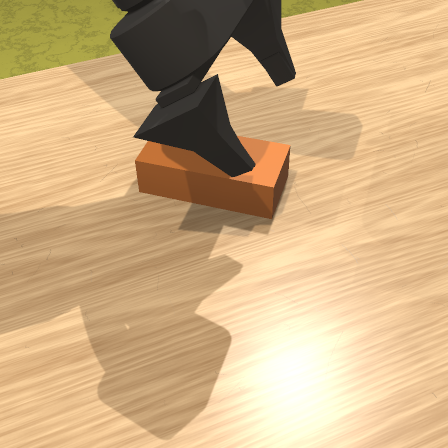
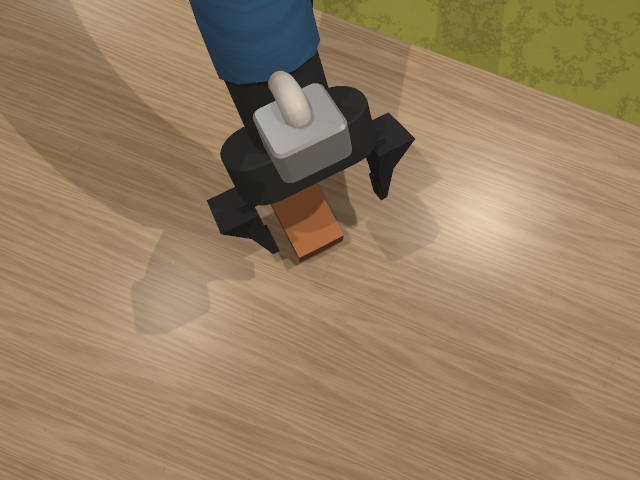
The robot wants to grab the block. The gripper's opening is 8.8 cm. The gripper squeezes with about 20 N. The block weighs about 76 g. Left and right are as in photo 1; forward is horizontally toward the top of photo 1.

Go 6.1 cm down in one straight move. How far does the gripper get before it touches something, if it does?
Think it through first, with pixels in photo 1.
Path of the gripper's tip: [267, 122] to [263, 201]
Height above the table: 4.5 cm to -1.6 cm
After 4.2 cm, a finger hits the table at [235, 227].
Answer: About 4.2 cm
